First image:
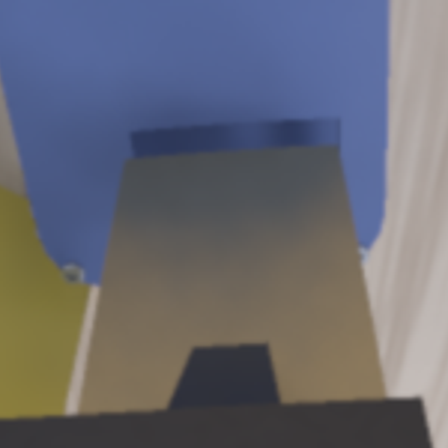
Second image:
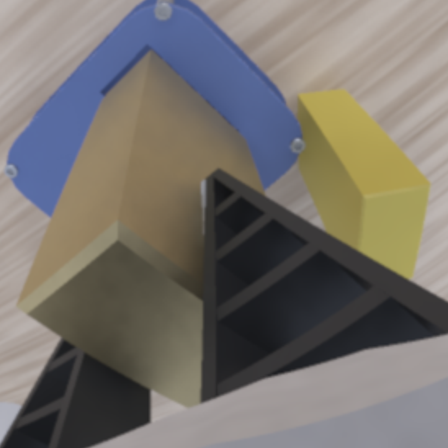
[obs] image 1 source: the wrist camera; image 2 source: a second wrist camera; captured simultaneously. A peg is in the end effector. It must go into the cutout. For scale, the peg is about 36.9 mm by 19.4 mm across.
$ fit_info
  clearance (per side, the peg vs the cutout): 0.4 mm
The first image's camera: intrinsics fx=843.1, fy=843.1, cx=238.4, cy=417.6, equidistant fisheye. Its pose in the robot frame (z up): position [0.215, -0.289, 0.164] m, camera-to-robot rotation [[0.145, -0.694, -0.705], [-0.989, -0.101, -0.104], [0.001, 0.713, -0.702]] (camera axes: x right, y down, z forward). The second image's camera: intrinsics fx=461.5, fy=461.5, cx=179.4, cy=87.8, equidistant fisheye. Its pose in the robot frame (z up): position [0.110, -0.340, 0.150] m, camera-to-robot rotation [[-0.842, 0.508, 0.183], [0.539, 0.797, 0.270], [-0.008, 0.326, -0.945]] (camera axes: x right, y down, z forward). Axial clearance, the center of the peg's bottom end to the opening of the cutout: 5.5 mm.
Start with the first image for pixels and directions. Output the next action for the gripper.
Move the peg 0.6 mm right and 1.5 mm towards the camera. Then guide it straight in.
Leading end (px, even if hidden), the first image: (235, 194)
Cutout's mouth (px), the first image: (238, 171)
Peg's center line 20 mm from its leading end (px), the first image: (235, 259)
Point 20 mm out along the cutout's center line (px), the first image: (238, 229)
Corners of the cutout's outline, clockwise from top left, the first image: (129, 131), (340, 117), (340, 212), (144, 224)
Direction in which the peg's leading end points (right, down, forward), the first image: [-0.01, -0.74, 0.68]
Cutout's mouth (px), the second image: (170, 112)
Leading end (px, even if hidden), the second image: (175, 117)
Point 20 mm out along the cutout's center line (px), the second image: (168, 142)
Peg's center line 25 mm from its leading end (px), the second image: (175, 157)
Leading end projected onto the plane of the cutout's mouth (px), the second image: (175, 110)
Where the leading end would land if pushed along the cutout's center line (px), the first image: (235, 179)

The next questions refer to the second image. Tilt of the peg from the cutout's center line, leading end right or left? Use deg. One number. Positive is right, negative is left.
-1
